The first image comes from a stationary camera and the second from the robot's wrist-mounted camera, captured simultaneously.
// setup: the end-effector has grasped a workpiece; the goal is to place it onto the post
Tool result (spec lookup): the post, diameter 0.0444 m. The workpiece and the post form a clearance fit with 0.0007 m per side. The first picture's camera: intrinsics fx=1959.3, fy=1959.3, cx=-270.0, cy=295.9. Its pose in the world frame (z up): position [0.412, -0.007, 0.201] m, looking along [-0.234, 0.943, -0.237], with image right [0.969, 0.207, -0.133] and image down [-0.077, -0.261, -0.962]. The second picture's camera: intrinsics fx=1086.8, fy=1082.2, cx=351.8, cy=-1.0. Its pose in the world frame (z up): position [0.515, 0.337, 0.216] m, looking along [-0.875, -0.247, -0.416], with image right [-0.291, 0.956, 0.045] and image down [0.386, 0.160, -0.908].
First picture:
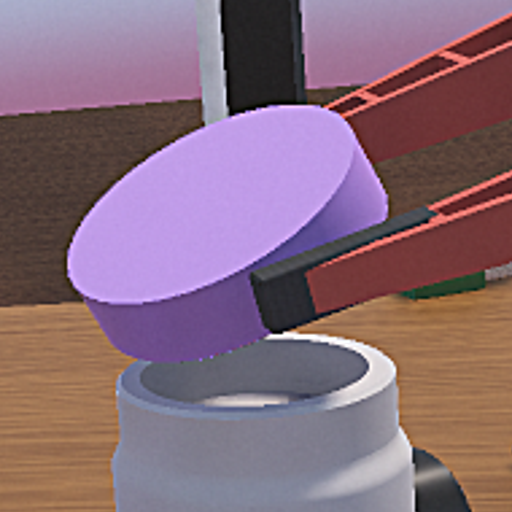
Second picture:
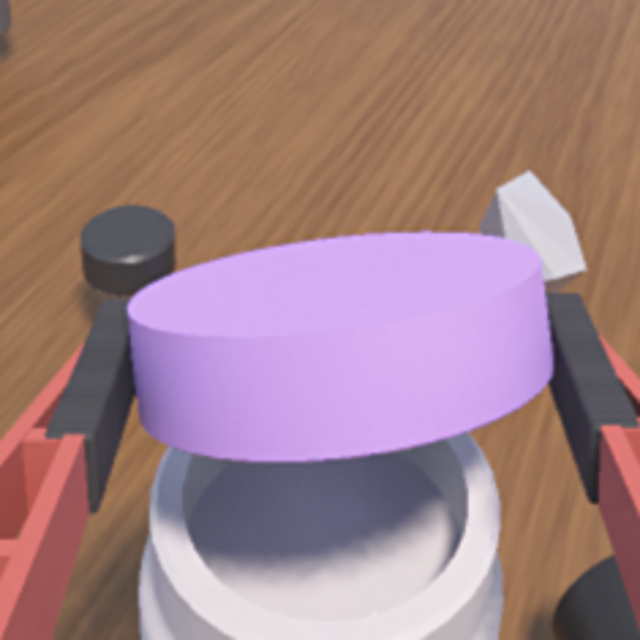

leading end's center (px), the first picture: [240, 260]
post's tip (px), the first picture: [252, 370]
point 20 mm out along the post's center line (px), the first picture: [243, 252]
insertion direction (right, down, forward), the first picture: [0.13, 0.96, 0.24]
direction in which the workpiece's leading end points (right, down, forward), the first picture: [0.54, 0.75, 0.38]
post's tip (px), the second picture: [326, 488]
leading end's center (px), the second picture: [346, 380]
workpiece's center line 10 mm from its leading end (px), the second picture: [337, 297]
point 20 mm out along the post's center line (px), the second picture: [332, 368]
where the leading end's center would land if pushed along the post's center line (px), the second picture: [340, 488]
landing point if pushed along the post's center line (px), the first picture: [248, 367]
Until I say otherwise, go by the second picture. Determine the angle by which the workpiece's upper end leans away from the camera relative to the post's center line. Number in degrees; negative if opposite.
26
